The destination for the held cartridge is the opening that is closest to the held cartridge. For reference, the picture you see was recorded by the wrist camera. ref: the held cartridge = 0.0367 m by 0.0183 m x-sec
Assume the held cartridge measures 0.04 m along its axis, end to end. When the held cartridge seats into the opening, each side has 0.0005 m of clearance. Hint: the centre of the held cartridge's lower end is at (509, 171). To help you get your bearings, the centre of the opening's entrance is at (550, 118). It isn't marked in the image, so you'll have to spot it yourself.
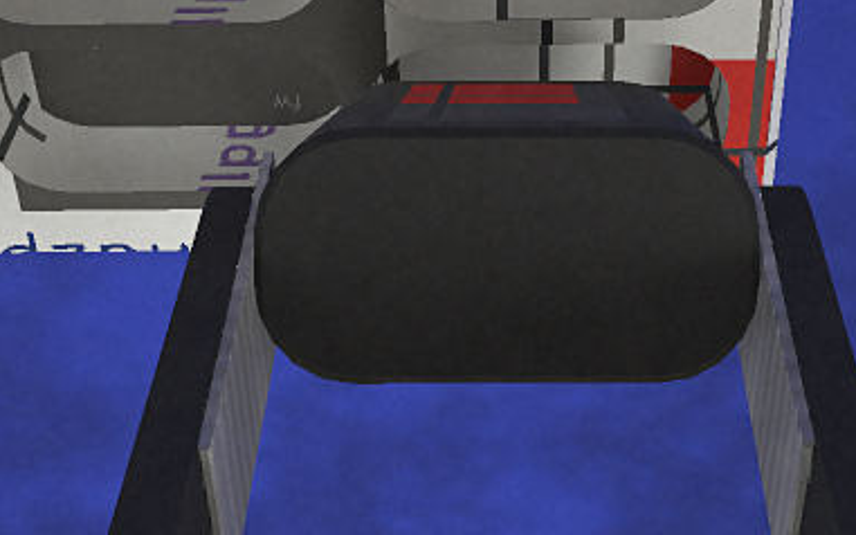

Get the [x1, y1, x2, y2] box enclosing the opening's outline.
[371, 43, 728, 188]
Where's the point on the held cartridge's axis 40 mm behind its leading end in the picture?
(507, 255)
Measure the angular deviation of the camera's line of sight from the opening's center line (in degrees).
40.1 degrees
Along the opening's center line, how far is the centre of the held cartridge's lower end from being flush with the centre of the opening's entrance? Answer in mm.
8.1 mm
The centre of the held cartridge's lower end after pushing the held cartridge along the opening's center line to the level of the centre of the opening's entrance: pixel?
(509, 118)
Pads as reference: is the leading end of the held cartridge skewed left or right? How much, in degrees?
Right, 0.3 degrees
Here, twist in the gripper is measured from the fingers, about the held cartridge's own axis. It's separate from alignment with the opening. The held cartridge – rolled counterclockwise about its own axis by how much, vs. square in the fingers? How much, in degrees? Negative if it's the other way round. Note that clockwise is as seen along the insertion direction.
-0.1
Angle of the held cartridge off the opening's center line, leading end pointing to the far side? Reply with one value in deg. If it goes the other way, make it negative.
33.6
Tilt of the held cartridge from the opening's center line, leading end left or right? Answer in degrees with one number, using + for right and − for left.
-0.5
